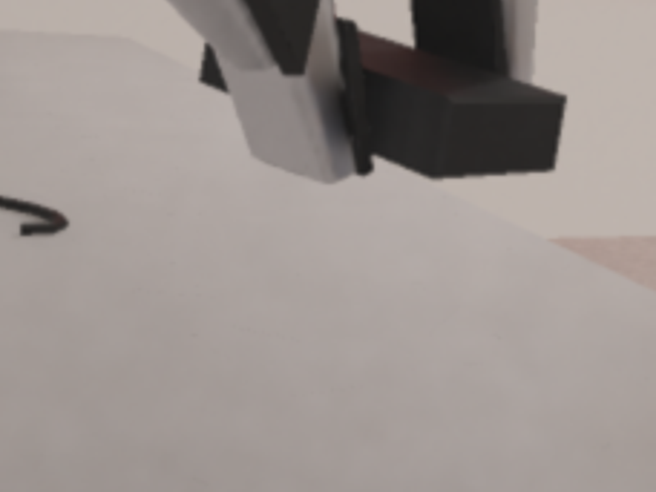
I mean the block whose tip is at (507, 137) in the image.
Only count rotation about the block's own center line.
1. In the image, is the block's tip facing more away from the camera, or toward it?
toward
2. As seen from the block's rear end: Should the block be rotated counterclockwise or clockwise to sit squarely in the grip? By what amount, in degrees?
17 degrees clockwise
